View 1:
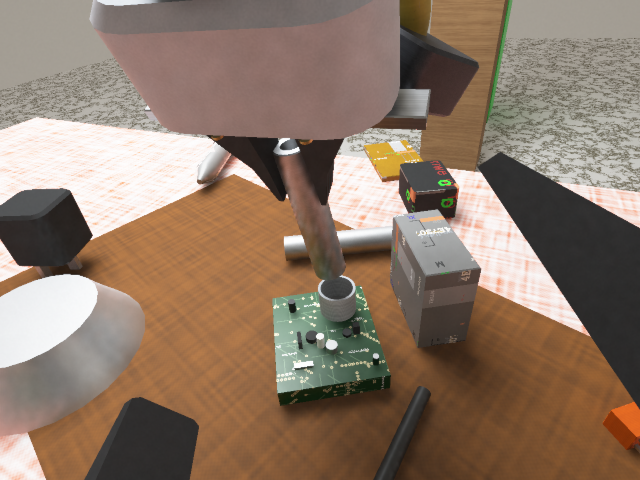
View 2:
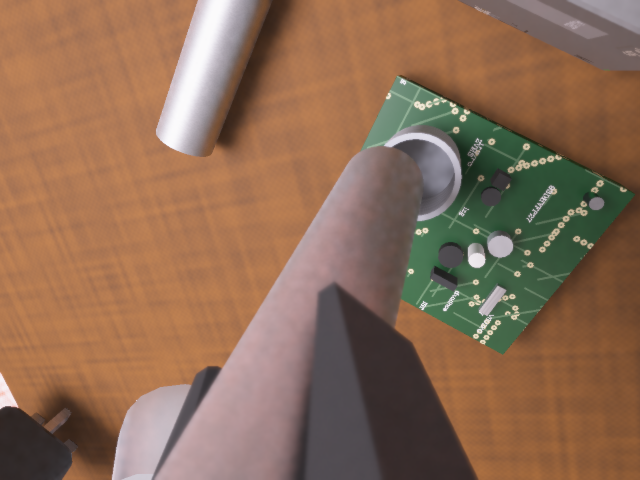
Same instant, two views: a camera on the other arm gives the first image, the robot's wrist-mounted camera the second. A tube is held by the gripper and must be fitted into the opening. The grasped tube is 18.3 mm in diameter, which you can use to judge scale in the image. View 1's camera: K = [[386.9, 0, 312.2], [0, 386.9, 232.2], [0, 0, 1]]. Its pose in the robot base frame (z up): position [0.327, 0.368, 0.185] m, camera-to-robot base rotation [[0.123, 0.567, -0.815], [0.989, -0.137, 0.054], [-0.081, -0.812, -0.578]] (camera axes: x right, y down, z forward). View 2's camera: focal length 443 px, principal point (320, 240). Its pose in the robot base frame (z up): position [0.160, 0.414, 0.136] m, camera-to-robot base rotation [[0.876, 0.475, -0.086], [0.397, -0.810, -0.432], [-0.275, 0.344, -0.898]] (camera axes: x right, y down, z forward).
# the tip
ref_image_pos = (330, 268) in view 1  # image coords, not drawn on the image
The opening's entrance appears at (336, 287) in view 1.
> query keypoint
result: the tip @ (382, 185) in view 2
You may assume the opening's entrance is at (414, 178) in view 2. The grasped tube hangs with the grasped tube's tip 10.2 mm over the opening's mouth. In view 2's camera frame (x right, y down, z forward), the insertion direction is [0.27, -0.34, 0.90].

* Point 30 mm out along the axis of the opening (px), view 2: (400, 214)
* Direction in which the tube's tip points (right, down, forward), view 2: [0.28, -0.51, 0.81]
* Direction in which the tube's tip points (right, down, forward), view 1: [0.24, 0.74, 0.63]
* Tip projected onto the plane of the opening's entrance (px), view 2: (388, 175)
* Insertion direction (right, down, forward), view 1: [0.08, 0.81, 0.58]
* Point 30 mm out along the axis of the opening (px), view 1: (334, 246)
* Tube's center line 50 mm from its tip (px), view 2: (320, 339)
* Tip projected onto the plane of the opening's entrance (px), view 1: (331, 281)
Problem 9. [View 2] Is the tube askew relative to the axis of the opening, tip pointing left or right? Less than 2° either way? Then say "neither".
neither
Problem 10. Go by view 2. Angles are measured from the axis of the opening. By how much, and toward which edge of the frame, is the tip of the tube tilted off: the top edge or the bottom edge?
11° toward the top edge
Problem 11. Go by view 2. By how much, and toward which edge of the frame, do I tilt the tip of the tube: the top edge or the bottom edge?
11° toward the bottom edge
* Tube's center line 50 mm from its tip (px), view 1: (308, 200)
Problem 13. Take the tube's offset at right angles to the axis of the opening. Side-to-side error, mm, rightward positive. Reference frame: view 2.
-6.3 mm
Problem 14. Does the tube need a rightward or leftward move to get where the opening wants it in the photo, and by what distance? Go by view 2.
Rightward, 6.3 mm
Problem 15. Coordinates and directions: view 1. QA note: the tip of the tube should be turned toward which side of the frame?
Left
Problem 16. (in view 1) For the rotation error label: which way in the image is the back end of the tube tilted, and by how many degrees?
Left, 9°
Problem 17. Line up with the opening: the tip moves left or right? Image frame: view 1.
Right
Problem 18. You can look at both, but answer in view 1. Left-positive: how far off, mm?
2.9 mm
